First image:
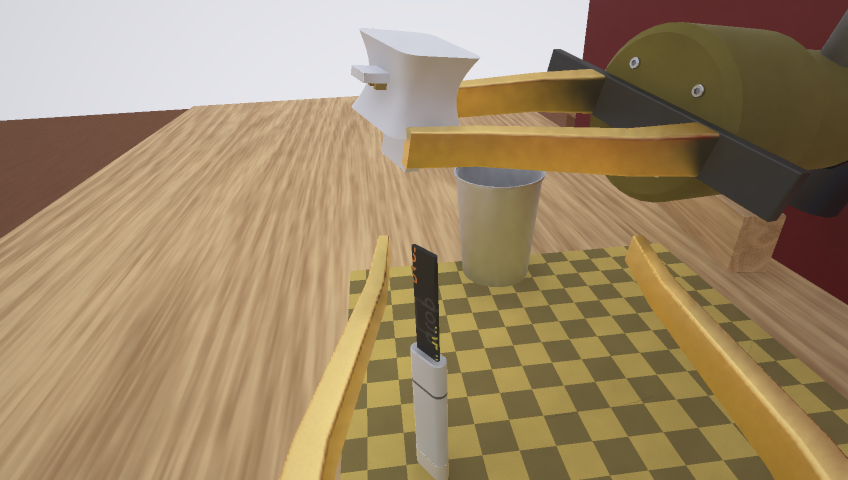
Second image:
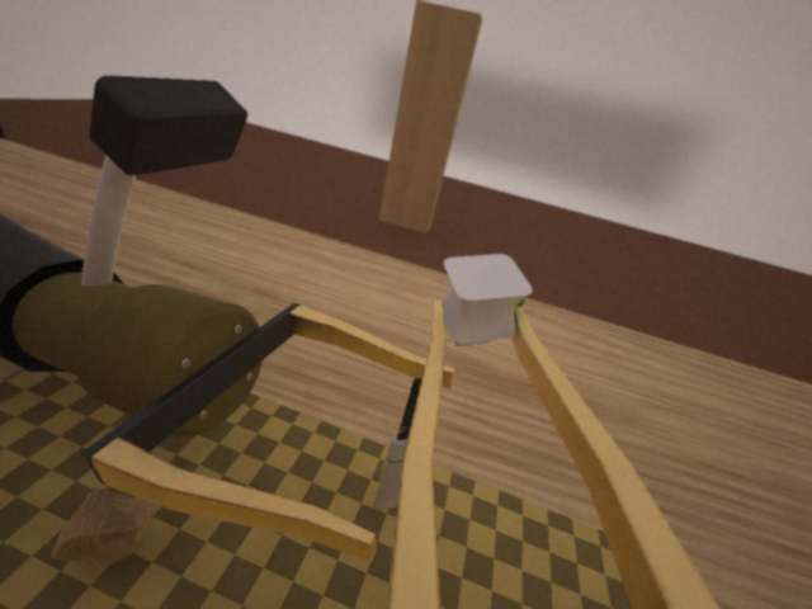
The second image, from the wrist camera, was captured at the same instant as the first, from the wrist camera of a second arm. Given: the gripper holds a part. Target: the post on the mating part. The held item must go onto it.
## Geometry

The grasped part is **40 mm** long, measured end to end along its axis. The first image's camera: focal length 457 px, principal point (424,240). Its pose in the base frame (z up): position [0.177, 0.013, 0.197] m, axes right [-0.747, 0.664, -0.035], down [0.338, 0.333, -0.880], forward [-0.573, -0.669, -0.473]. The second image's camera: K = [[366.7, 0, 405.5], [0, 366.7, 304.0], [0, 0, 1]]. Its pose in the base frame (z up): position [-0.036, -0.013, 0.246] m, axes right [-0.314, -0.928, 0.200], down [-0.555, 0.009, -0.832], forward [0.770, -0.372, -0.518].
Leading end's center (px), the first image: (399,161)
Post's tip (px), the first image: (424,250)
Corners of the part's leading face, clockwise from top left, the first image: (380,152), (394,151), (419,171), (405,173)
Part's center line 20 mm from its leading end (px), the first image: (408,106)
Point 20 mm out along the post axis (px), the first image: (422,197)
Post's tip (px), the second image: (425,378)
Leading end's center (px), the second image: (471,340)
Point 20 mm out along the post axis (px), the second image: (434,349)
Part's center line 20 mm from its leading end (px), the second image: (478,310)
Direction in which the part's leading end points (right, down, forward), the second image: [-0.04, 0.75, 0.66]
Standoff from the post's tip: 28 mm
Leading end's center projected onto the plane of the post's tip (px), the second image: (456,382)
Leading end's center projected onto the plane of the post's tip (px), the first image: (404,231)
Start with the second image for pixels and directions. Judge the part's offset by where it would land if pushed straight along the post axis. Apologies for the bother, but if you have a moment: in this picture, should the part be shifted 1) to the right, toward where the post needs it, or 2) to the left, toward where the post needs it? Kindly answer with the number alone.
2
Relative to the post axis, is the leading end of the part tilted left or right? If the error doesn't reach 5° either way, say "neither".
Right
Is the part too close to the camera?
No.
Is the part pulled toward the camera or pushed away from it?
pushed
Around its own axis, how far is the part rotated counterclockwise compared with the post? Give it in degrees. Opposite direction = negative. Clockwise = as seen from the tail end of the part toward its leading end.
-7
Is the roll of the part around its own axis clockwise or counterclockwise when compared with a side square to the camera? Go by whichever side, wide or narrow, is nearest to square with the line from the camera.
Counterclockwise
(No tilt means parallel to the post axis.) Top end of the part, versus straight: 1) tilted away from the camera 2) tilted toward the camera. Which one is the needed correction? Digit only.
1
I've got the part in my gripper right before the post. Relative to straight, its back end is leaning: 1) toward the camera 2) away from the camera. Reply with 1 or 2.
1
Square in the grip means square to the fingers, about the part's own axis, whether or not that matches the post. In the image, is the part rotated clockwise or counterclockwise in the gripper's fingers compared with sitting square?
counterclockwise
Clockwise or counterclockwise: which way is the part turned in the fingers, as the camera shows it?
counterclockwise
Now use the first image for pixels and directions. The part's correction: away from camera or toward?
Toward the camera.
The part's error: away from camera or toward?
Away from the camera.
